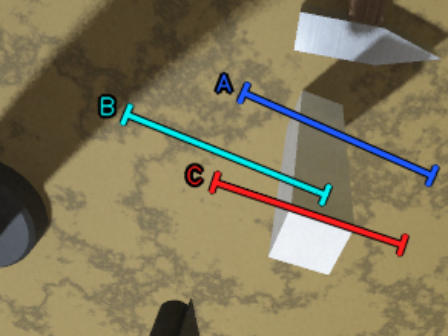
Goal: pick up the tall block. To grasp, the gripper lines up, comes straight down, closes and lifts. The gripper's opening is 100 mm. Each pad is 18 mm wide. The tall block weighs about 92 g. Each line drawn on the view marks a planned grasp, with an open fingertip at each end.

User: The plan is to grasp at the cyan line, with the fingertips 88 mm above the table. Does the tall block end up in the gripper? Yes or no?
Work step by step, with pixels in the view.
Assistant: Open fingertips: (126, 114) and (325, 194)
Way in: a finger hits the tall block at (336, 232).
Answer: No
